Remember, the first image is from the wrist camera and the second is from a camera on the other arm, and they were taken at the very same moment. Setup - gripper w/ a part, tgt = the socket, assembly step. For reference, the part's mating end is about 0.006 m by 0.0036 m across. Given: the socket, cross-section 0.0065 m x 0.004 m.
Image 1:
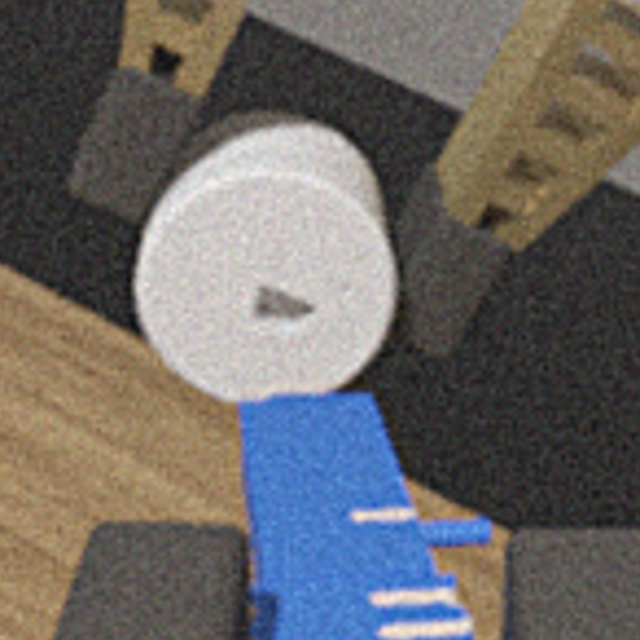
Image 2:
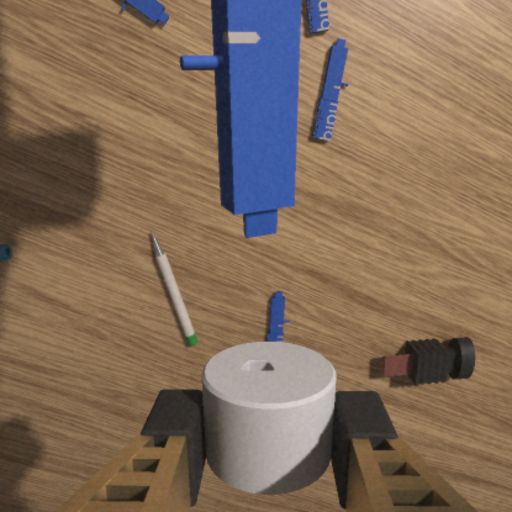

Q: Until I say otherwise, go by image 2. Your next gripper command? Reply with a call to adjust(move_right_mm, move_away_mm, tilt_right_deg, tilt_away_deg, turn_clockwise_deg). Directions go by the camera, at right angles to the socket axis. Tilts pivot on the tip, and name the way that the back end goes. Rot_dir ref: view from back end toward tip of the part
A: adjust(0.0, 3.7, 0, 9, 27)
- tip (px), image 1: [300, 411]
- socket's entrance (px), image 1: [281, 312]
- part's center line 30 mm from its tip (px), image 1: [338, 566]
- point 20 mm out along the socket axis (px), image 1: [282, 403]
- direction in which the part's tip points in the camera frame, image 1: [-0.12, -0.24, 0.96]
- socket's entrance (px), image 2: [257, 365]
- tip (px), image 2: [257, 232]
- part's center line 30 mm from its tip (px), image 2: [256, 28]
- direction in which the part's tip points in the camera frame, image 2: [0.01, 0.87, 0.49]
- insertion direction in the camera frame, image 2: [0.00, 0.94, 0.35]
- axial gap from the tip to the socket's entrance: 28 mm
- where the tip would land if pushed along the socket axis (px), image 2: [258, 374]
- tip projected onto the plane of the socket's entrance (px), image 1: [295, 282]
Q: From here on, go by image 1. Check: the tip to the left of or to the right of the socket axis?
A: right
